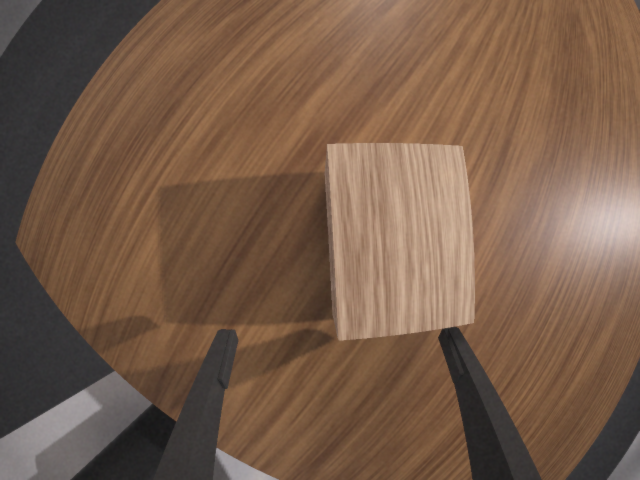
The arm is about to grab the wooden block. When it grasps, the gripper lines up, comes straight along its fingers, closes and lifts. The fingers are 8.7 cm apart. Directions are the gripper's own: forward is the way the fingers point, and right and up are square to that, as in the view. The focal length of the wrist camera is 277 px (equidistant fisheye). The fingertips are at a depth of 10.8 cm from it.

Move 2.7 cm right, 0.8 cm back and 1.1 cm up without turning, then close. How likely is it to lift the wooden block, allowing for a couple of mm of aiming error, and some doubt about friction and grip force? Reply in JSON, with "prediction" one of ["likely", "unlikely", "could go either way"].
{"prediction": "unlikely"}
